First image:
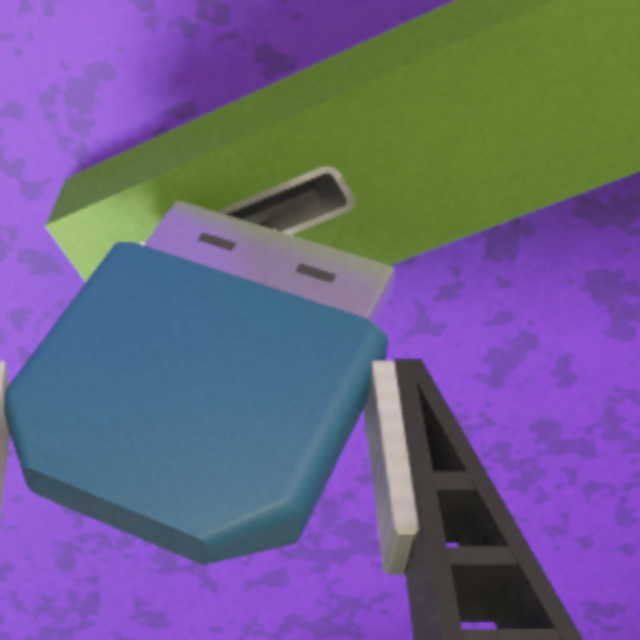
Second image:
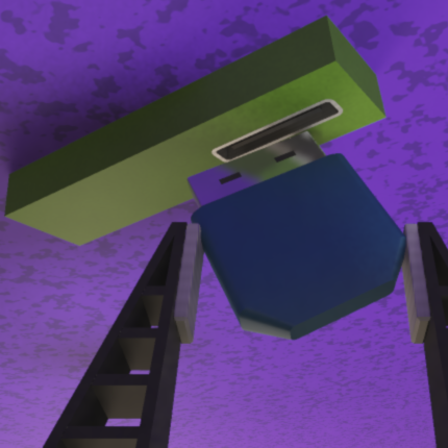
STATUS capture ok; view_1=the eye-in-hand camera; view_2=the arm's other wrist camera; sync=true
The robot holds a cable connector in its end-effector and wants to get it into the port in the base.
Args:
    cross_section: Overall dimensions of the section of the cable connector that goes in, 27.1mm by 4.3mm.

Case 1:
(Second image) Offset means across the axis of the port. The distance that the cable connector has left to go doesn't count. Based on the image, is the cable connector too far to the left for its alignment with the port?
Yes
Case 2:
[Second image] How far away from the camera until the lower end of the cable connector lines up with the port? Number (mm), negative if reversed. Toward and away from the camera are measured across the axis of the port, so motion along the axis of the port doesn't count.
-1.8
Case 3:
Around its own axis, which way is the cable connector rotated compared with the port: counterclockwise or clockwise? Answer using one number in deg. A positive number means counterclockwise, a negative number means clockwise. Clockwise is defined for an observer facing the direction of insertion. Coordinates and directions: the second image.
-31
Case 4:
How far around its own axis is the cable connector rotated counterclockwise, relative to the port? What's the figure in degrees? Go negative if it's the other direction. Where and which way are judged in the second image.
-31
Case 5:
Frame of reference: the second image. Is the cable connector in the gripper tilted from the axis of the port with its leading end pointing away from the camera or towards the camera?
Away
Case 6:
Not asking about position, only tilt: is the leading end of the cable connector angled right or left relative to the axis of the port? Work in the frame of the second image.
Left
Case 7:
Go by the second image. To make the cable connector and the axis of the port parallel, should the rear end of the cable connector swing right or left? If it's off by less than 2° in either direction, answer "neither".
Left
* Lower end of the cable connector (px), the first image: x=281, y=244
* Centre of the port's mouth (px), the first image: x=234, y=230
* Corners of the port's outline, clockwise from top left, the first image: x=125, y=256, x=330, y=170, x=349, y=204, x=146, y=286
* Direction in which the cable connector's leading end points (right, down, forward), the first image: [0.45, -0.66, 0.60]
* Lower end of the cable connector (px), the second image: x=250, y=160
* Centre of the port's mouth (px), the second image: x=275, y=132
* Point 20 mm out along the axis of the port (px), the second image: x=286, y=218
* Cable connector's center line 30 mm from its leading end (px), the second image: x=317, y=268
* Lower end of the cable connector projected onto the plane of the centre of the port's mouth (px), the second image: x=247, y=140
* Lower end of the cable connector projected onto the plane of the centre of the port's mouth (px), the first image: x=284, y=221
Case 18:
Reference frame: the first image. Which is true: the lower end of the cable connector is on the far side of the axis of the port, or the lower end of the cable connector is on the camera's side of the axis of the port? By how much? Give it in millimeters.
Camera's side, 2.3 mm
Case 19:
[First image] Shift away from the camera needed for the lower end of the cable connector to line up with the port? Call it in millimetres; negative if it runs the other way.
+2.3
